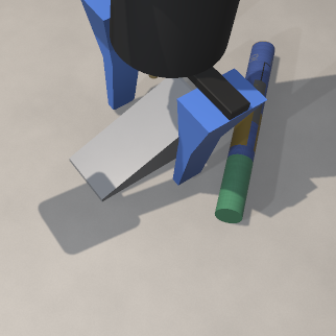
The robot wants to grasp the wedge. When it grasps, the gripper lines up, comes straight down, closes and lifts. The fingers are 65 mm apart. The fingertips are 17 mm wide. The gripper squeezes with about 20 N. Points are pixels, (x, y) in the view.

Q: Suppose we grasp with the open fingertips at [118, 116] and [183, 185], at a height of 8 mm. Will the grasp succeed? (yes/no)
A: yes
